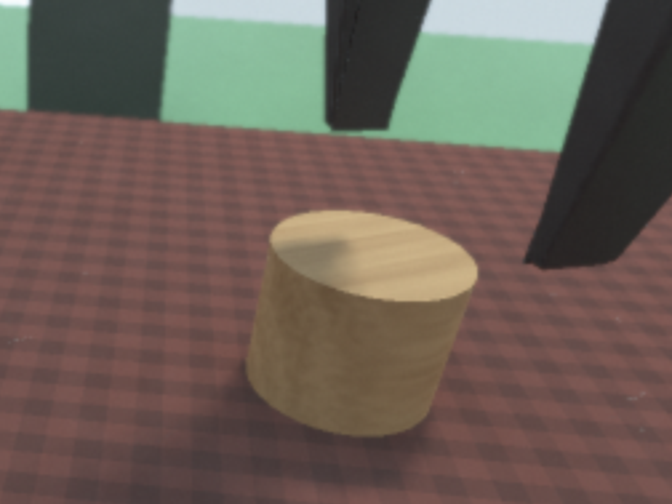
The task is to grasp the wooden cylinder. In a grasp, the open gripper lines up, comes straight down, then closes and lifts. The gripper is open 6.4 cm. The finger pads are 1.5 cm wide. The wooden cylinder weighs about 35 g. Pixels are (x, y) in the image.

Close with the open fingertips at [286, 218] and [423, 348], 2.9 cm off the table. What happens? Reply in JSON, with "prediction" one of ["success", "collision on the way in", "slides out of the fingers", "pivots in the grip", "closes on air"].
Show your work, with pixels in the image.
Way in: clear.
The fingers overlap it by 0.7 cm from their tips.
Width at the pads: 4.5 cm
Once gripped, the pads press on it head-on.
Weight: about 35 g
Center of mass: [353, 318], 0.3 cm horizontally from the middle of where it's gripped
The pads can hold that.
Answer: {"prediction": "success"}
